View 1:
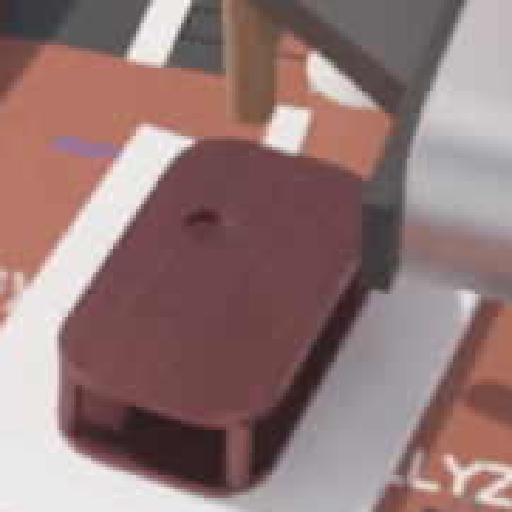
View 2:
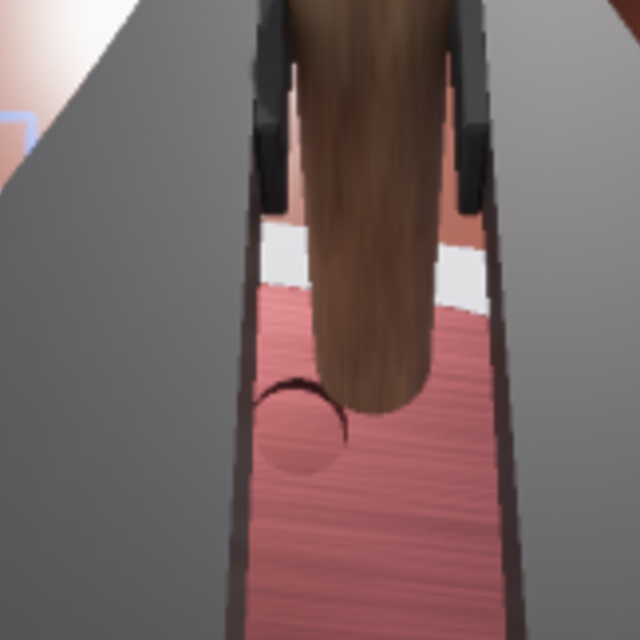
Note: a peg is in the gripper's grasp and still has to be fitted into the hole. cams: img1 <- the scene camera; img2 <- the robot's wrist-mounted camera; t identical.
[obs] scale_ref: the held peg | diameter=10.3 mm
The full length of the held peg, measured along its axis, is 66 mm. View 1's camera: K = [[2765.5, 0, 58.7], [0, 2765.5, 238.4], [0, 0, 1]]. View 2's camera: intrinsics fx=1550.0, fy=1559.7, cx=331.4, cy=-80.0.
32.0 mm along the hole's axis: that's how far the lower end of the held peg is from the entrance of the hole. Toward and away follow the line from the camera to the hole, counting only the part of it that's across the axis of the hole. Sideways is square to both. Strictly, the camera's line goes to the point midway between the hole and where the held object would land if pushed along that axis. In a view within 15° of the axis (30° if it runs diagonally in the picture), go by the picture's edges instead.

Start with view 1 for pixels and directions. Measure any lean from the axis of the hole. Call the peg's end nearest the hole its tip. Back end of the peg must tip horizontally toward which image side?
Right

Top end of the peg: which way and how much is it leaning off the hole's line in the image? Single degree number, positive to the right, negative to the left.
-3°

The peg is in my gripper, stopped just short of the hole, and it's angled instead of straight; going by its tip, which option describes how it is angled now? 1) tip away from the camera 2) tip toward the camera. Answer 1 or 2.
1

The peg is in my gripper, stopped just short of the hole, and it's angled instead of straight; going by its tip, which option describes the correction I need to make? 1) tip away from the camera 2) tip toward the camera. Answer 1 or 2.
2

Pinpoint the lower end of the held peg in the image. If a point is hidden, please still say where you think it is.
(252, 109)

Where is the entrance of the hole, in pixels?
(209, 226)

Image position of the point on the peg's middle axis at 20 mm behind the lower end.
(251, 41)

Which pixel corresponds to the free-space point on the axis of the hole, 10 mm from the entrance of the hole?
(211, 190)

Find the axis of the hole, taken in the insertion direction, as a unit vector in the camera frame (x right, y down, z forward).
[-0.01, 0.75, 0.66]

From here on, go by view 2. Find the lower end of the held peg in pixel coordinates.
(373, 361)

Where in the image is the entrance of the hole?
(299, 425)

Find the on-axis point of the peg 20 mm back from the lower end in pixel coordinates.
(372, 250)

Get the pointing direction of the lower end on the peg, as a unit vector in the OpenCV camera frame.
[0.02, 0.65, 0.76]

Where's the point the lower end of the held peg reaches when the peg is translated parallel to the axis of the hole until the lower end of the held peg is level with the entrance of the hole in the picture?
(319, 492)

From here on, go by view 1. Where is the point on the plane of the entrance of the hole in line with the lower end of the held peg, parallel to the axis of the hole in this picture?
(244, 228)
